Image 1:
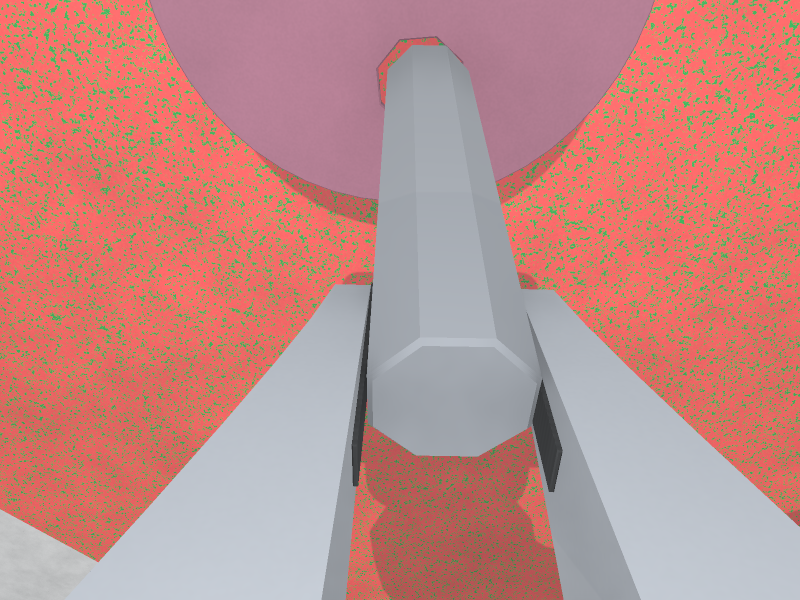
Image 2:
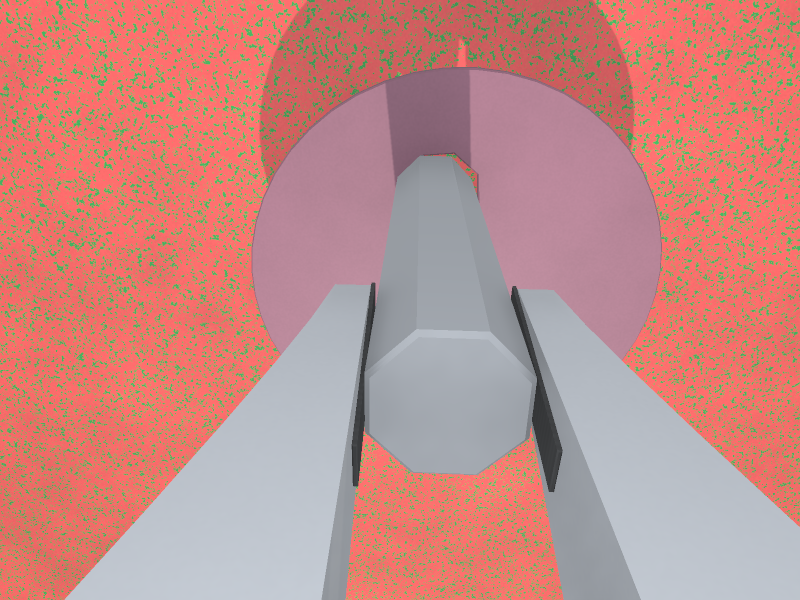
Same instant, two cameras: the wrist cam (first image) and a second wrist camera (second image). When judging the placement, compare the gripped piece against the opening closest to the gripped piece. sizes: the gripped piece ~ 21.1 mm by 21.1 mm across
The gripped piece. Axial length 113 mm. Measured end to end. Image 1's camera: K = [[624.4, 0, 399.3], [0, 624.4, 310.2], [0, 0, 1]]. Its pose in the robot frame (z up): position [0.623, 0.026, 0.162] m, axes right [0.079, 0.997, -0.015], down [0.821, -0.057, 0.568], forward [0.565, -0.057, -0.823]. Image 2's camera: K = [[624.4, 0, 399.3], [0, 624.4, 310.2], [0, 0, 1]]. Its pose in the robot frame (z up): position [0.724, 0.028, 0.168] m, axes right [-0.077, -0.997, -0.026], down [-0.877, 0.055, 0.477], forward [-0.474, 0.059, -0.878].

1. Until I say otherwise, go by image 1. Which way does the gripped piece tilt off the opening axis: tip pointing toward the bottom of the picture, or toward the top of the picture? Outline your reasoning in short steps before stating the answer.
Tip at (427, 86)
50 mm back along its center line: (434, 172)
If it were straight, that would be at (432, 154)
The difference has a component of 17.9 px toward the bottom of the picture
At about 4.77 px/mm, that's 17.9 / 4.77 = 3.8 mm
Its rear end leans asin(3.8 / 50) = 4° that way, so its tip points toward the top of the picture
Final answer: Up
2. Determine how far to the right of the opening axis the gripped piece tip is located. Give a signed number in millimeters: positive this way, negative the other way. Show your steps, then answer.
Tip at (427, 86), opening at (420, 83)
Gap along the axis ≈ 0.9 mm
Pushed straight in, it lands at (427, 85)
Its miss has a component of 6.6 px to the right
Scale that way ≈ 3.76 px/mm
Offset = 6.6 / 3.76 = 1.8 mm
Final answer: +1.8
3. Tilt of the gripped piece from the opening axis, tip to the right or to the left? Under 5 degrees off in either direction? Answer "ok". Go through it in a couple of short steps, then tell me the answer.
Tip at (427, 86)
50 mm back along its center line: (434, 172)
If it were straight, that would be at (432, 154)
The difference has a component of 1.9 px to the right
At about 4.98 px/mm, that's 1.9 / 4.98 = 0.4 mm
Its rear end leans asin(0.4 / 50) = 0° that way
Final answer: ok
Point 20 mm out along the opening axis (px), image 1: (421, 106)
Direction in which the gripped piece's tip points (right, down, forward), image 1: [0.01, -0.63, 0.78]
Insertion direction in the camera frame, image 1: [0.01, -0.57, 0.82]
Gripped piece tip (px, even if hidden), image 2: (433, 192)
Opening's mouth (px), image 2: (439, 192)
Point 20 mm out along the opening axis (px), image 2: (442, 216)
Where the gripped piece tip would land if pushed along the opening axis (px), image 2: (433, 191)
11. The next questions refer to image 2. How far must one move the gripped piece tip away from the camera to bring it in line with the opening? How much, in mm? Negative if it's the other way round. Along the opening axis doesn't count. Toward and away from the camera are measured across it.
+0.6
